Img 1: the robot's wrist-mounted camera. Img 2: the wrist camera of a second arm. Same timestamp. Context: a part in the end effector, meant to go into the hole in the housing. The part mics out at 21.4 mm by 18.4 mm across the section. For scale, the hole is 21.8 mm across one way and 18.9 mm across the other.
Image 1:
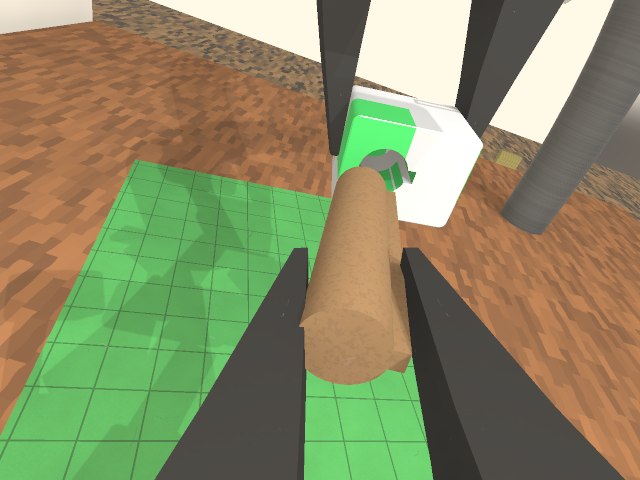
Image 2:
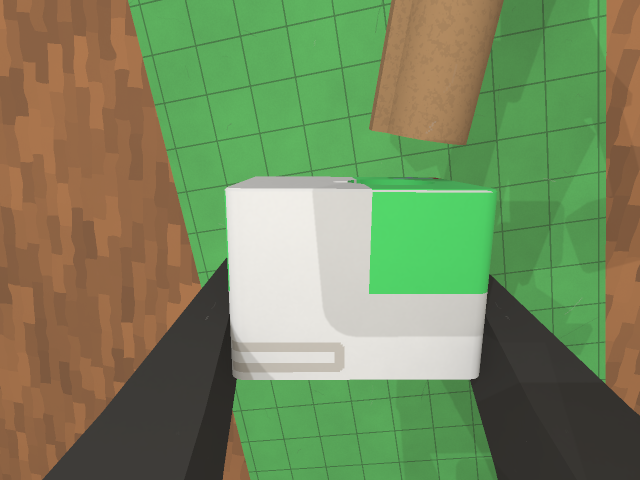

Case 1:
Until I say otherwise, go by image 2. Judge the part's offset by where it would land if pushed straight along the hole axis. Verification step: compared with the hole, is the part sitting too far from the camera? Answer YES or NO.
YES

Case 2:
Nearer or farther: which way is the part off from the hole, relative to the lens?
Farther

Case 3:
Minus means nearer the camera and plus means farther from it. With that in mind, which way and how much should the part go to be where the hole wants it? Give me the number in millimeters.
-6 mm

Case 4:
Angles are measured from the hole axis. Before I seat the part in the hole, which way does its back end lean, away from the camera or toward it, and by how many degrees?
Toward the camera, by 6 degrees.

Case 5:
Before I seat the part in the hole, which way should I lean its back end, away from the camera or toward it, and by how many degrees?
Away from the camera, by 6 degrees.

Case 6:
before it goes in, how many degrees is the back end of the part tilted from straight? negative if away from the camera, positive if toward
+6°

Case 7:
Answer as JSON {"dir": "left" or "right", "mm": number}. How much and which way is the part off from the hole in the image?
{"dir": "right", "mm": 7}

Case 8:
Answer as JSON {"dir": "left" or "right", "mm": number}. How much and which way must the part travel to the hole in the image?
{"dir": "left", "mm": 7}

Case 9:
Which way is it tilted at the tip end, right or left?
left

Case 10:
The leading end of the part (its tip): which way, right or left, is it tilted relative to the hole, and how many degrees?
Left, 9°
